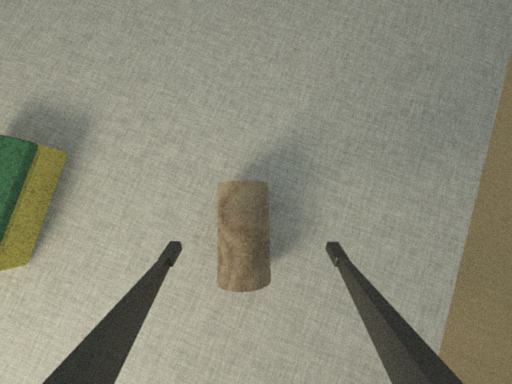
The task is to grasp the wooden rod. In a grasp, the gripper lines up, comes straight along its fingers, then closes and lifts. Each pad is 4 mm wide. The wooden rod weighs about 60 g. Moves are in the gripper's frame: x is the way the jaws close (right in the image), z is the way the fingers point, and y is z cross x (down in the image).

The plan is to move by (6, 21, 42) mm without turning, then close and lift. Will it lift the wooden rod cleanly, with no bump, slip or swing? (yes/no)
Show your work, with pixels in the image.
Open fingertips: (210, 232) and (311, 232)
Their height above the table: 3 mm
Way in: clear.
The fingers overlap it by 45 mm from their tips.
Width at the pads: 40 mm
Once gripped, the pads press on it about 10° from head-on.
Weight: about 60 g
Center of mass: (243, 230)
The pads can hold that.
Answer: yes

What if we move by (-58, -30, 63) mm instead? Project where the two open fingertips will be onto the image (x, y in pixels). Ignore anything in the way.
(137, 169) and (239, 170)

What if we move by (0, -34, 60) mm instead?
(202, 167) and (306, 167)
